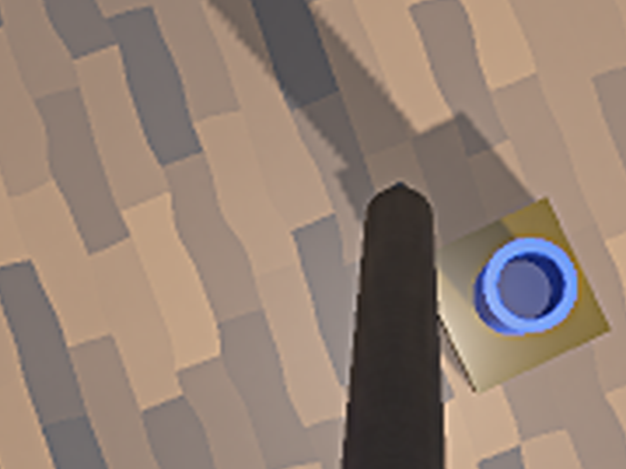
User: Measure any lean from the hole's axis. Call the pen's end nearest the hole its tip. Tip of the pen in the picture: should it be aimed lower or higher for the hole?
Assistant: lower
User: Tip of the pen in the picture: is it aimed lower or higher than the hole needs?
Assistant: higher
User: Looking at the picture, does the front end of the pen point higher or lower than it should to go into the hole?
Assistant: higher
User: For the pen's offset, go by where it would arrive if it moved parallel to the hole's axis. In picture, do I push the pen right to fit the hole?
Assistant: Yes
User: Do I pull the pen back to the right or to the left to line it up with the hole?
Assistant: right
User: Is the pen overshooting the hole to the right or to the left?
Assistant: left
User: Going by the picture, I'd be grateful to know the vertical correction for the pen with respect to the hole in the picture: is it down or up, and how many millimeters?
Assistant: Down, 16 mm
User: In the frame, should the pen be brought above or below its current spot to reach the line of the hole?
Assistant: Below
